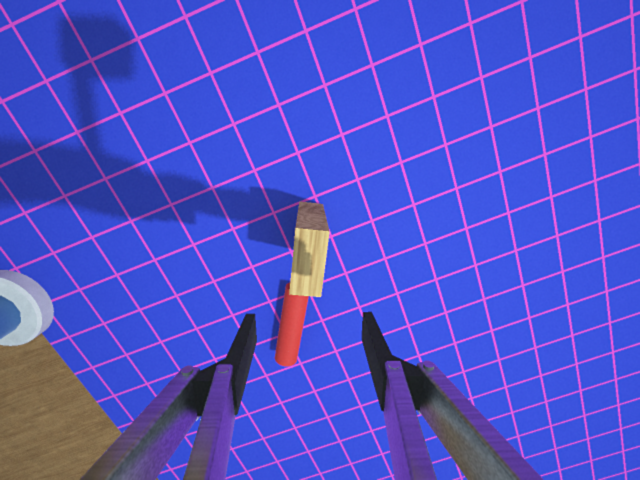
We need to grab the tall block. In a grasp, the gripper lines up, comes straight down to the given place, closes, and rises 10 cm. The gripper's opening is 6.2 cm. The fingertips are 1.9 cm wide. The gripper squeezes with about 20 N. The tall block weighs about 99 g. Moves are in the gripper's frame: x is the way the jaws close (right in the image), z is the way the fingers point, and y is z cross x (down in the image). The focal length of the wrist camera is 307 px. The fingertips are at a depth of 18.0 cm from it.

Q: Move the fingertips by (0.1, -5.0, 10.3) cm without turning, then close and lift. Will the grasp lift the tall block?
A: No.
